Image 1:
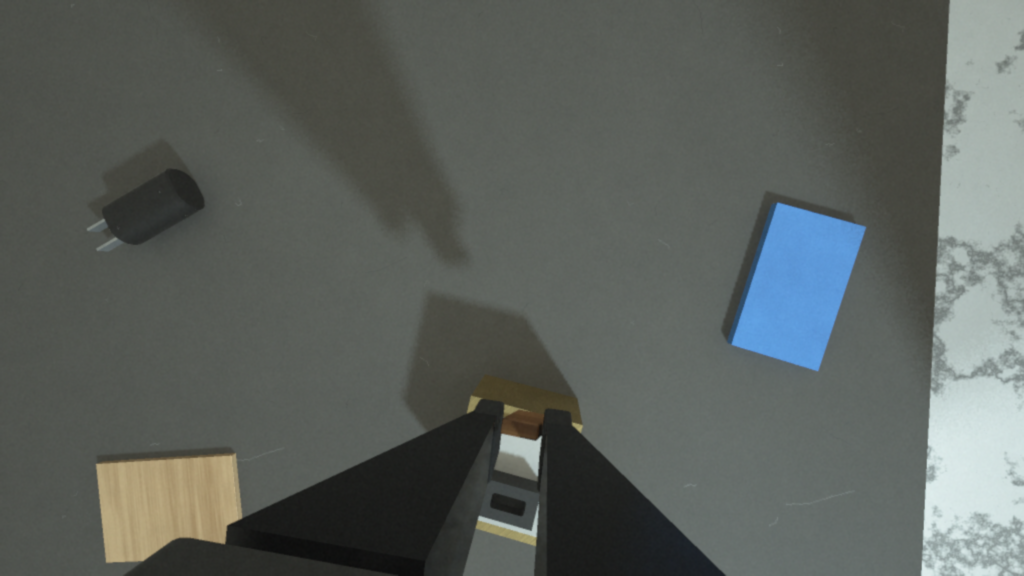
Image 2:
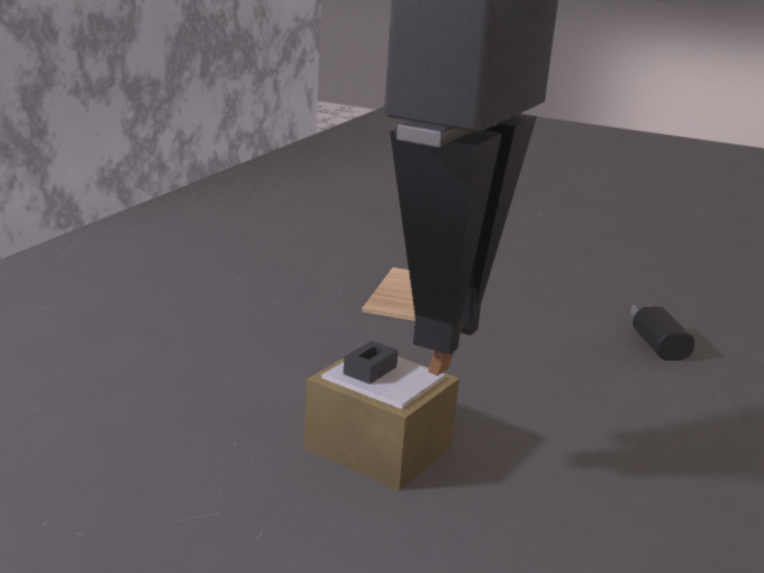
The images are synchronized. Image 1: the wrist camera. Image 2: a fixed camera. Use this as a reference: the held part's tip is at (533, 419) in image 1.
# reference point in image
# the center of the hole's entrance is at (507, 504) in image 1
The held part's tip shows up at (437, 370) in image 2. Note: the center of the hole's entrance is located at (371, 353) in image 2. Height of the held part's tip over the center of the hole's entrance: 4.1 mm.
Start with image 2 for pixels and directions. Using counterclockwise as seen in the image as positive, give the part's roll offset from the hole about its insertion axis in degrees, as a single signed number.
7

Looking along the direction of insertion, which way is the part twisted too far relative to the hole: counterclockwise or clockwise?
counterclockwise

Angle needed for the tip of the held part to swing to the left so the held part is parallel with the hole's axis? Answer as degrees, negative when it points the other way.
-13

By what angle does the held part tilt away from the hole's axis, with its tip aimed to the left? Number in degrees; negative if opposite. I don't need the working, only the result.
13

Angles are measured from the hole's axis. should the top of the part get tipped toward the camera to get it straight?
yes

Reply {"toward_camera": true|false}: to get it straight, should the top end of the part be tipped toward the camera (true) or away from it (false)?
{"toward_camera": true}

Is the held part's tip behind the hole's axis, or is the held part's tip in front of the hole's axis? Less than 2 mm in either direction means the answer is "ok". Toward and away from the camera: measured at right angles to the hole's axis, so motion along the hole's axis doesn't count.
in front

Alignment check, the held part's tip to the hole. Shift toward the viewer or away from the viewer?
away

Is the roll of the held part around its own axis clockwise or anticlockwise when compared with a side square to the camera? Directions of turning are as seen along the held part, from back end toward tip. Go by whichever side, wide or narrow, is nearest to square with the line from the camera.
clockwise
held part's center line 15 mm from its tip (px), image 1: (525, 425)
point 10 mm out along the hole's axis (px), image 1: (505, 518)
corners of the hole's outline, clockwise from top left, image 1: (492, 492), (526, 501), (523, 517), (489, 507)
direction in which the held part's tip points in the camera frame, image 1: [0.25, 0.17, 0.95]
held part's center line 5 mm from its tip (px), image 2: (440, 361)
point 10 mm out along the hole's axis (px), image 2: (372, 335)
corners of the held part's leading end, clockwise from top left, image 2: (428, 371), (438, 366), (447, 370), (437, 376)
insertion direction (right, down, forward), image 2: [-0.06, 0.92, 0.39]
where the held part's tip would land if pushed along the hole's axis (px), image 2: (437, 378)
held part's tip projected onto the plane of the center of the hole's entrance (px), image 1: (533, 416)
